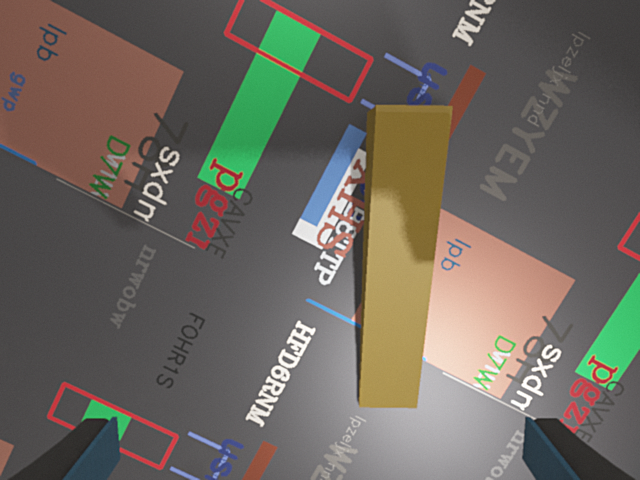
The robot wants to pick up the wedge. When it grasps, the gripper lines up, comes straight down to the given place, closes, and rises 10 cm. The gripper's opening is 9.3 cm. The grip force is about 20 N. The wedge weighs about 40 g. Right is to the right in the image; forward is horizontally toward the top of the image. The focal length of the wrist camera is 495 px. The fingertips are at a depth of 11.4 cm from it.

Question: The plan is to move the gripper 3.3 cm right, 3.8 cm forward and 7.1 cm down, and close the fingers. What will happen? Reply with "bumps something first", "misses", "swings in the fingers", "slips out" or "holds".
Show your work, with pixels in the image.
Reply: Open fingertips: (283, 227) and (543, 226)
Their height above the table: 1.0 cm
Way in: clear.
The fingers overlap it by 1.3 cm from their tips.
Width at the pads: 2.3 cm
Once gripped, the pads press on it head-on.
Weight: about 40 g
Center of mass: (398, 230), 0.1 cm horizontally from the middle of where it's gripped
The pads can hold that.
Answer: holds

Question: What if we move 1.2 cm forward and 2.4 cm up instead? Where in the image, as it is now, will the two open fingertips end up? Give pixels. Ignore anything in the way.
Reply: (61, 451) and (581, 451)

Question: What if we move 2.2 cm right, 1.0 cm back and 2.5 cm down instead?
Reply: (234, 419) and (562, 419)

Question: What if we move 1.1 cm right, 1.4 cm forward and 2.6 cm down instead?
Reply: (194, 337) and (531, 337)

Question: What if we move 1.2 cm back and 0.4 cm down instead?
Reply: (130, 471) and (512, 471)

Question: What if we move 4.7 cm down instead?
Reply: (177, 354) and (464, 354)

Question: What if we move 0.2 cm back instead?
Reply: (120, 445) and (522, 445)
